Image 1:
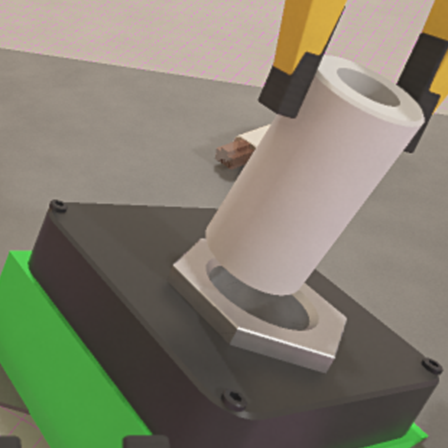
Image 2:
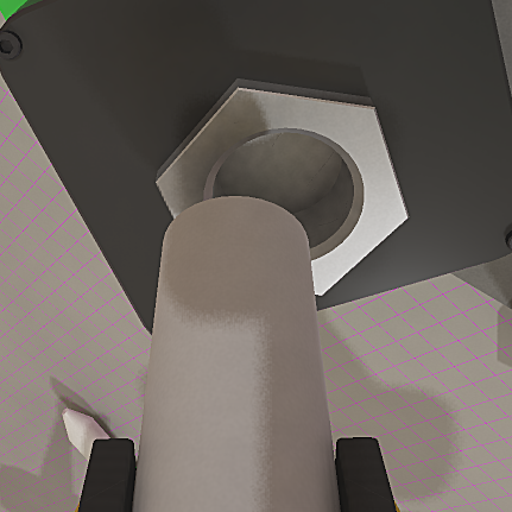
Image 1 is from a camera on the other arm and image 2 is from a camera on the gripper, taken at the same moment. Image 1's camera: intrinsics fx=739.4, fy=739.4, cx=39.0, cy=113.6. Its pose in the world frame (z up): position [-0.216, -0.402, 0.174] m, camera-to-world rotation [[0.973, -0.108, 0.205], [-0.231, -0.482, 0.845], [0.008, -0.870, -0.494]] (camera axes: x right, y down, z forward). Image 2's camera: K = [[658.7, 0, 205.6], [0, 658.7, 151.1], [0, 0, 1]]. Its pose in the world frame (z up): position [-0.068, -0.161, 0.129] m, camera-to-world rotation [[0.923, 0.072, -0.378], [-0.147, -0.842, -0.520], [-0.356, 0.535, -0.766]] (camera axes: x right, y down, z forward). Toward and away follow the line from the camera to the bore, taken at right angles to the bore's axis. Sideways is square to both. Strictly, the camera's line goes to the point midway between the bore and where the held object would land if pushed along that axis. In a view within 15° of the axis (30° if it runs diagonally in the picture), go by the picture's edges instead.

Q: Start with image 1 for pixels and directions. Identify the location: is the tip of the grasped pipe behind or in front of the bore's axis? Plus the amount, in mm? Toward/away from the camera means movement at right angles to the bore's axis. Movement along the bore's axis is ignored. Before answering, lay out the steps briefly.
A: Image 1: tip at [254, 254], bore at [261, 291]
Image 2: tip at [235, 249], bore at [283, 200]
Let g be the gap along the axis, d the offset away from image 1's camera, and s the offset to the right in image 1
s ≈ -6.6 mm
In image 1 it looks 8.5 mm out along the axis: 0.91 g + 0.4 d + 0.01 s = 8.5
In image 2 it looks 8.9 mm out along the axis: 0.52 g - 0.6 d + 0.61 s = 8.9
Solving: g = 13.7 mm, d = -9.7 mm
Final answer: In front, 9.7 mm

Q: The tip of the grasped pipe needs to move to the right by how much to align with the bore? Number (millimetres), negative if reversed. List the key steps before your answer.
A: Tip at [254, 254], bore at [261, 291]
Gap along the axis ≈ 13.6 mm
Pushed straight in, it lands at [235, 292]
Its miss has a component of 23.1 px to the left
Scale that way ≈ 3.48 px/mm
Offset = 23.1 / 3.48 = 6.6 mm
Final answer: 6.6

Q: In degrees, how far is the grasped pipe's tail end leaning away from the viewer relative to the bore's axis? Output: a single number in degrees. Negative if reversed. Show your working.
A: If it were straight, the grasped pipe would be seen about 68° from end-on
It's seen about 58° from end-on
Its tail end leans 68 - 58 = 10° toward the viewer, so its tip points away from the viewer
Final answer: -10

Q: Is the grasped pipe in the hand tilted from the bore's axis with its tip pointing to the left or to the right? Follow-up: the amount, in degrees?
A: Left, 6 degrees
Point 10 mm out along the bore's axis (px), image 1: [275, 264]
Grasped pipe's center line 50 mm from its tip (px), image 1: [345, 120]
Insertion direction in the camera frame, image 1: [-0.32, 0.89, 0.32]
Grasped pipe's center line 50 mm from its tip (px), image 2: [235, 490]
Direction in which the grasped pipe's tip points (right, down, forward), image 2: [0.03, -0.62, 0.78]
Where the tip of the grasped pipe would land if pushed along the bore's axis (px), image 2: [234, 215]
